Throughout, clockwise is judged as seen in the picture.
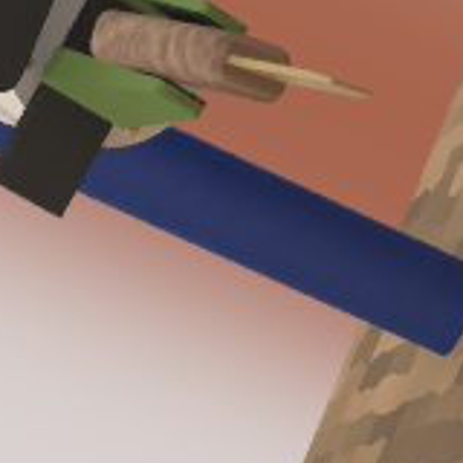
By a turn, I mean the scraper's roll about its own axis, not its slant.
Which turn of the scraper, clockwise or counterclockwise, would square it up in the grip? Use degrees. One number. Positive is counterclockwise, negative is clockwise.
-13
